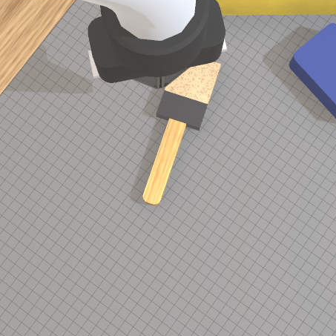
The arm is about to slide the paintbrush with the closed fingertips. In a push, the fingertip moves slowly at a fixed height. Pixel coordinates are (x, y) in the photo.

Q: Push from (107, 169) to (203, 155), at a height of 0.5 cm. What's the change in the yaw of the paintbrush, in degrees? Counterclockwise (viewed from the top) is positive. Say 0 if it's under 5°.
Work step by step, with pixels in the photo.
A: In the photo, it goes mostly right.
The center of mass is at (179, 117).
The push's line passes below the center of mass.
Pushing right, below the center of mass, turns it counterclockwise.
Answer: 36
